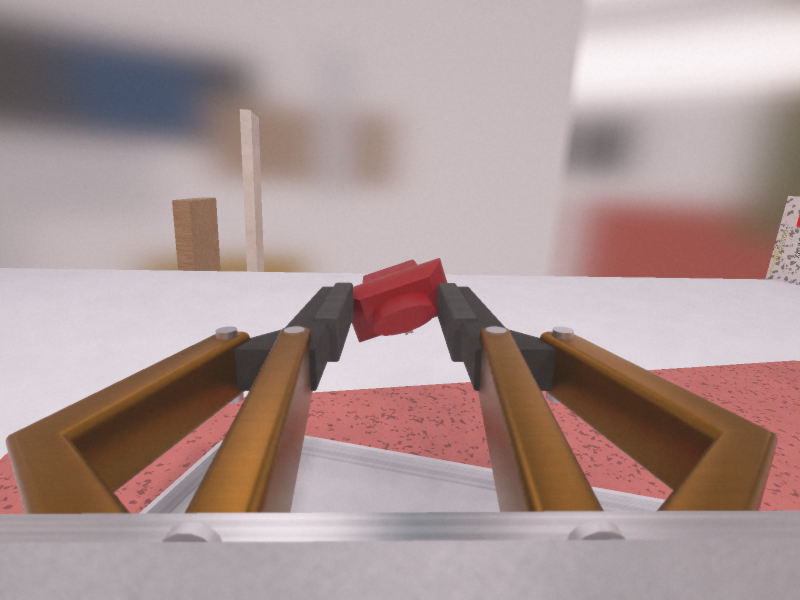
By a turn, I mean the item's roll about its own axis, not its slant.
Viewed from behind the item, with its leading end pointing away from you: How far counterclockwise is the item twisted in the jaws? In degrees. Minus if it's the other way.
18

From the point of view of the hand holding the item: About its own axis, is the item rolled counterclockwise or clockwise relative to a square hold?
counterclockwise

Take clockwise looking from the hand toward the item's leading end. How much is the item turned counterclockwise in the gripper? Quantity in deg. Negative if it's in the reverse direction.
18

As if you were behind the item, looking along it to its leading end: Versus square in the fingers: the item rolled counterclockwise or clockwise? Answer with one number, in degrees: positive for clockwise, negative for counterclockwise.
-18
